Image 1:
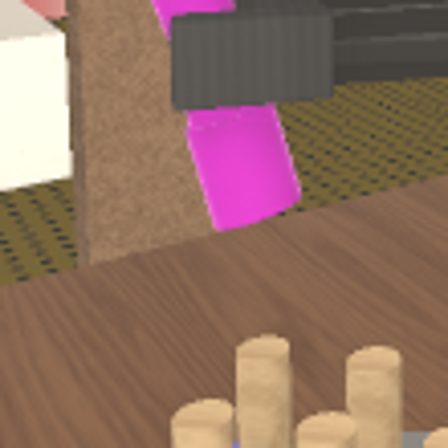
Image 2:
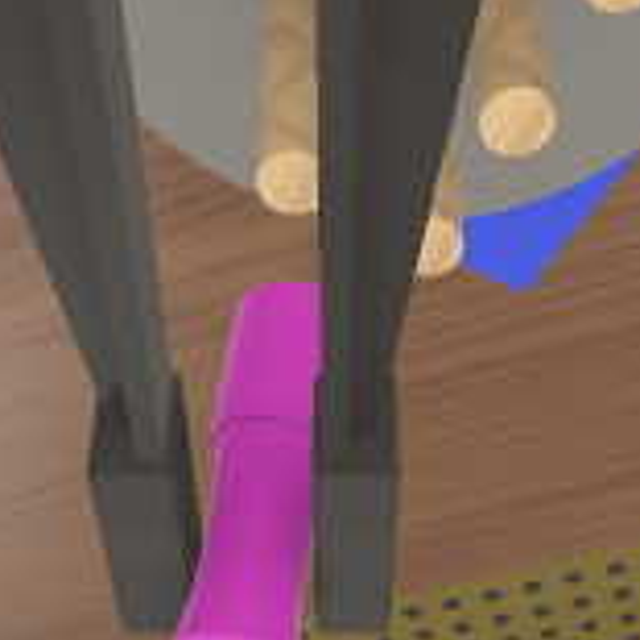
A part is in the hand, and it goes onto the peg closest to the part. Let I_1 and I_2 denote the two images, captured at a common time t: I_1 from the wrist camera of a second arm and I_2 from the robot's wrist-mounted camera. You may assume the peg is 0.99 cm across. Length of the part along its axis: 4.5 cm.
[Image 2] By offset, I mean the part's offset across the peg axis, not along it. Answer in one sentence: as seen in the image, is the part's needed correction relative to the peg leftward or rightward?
Its needed correction is leftward.
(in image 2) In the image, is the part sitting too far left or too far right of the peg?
Right
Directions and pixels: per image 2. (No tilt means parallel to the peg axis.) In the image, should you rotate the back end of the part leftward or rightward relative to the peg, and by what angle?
Rightward, 9°
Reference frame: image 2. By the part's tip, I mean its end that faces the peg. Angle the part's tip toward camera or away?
away
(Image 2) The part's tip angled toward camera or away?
toward
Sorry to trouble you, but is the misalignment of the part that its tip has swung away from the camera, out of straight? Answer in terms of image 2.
No
